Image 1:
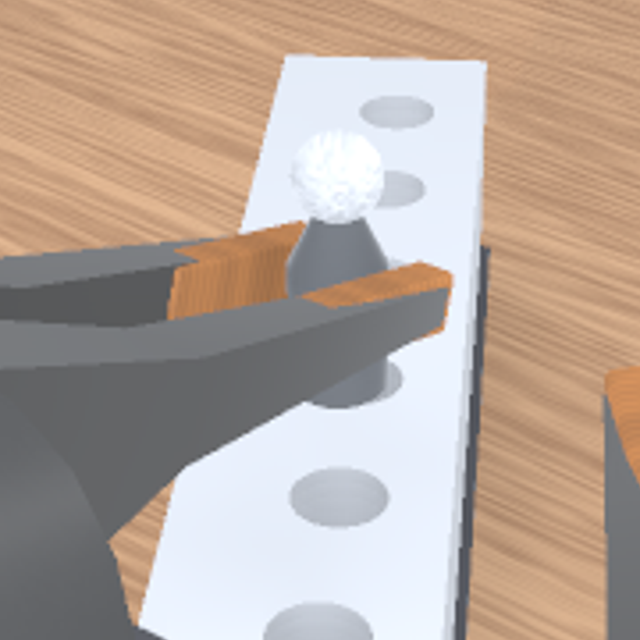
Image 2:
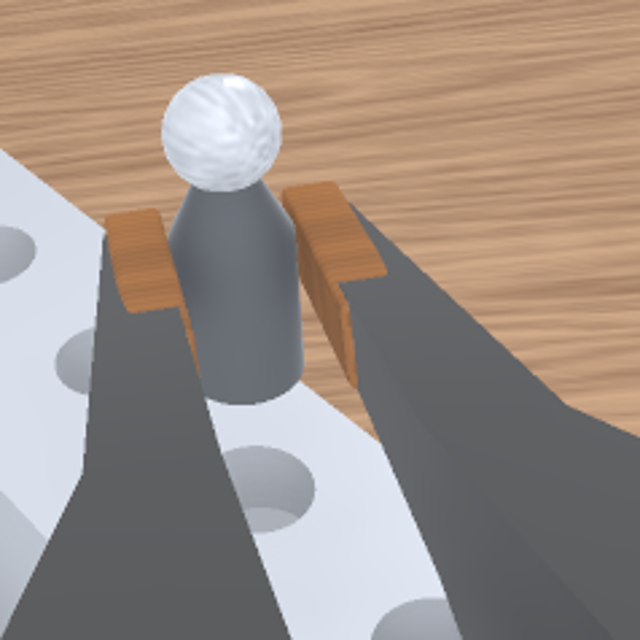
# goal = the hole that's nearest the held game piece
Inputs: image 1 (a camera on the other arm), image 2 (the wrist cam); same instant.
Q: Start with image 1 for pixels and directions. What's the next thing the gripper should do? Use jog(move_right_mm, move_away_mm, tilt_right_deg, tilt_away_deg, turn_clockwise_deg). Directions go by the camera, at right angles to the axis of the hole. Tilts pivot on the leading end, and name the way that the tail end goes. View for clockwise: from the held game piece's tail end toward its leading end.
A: jog(0.1, 0.3, 0, 0, 0)
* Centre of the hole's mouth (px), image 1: [339, 497]
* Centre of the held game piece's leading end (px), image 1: [337, 383]
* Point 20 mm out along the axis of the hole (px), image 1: [338, 365]
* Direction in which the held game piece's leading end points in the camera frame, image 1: [0.01, 0.85, 0.52]
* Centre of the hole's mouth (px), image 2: [254, 488]
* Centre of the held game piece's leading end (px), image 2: [243, 367]
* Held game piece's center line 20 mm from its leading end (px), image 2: [228, 209]
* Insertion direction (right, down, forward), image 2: [0.18, 0.82, 0.55]
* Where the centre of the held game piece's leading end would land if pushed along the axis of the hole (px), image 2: [256, 490]
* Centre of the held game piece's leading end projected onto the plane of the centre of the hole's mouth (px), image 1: [338, 498]
